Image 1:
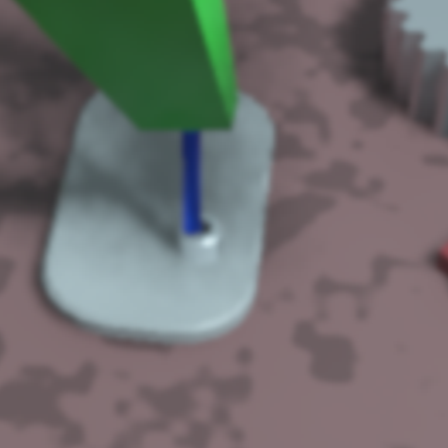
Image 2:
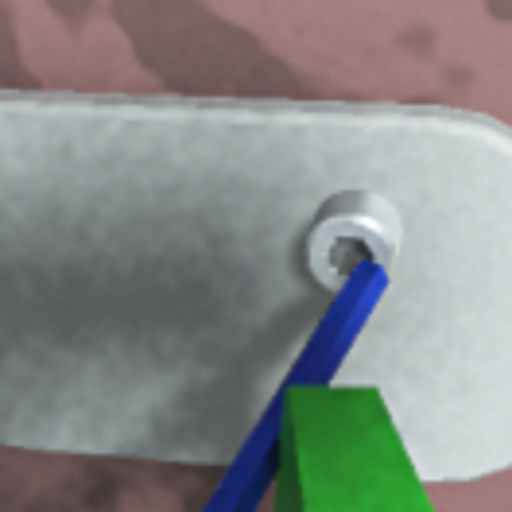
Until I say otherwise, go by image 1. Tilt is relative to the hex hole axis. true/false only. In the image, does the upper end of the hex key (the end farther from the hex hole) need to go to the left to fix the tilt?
false
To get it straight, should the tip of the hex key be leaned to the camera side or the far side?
Lean it 12° to the far side.
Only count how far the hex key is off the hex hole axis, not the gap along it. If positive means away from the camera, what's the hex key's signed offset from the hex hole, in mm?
-1.5 mm
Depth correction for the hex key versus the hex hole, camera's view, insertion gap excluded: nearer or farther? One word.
farther
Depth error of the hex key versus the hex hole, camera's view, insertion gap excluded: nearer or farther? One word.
nearer
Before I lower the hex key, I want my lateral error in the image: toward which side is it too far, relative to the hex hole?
The left.
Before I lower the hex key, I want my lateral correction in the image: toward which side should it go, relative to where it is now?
The right.
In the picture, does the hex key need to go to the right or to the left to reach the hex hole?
It needs to go to the right.
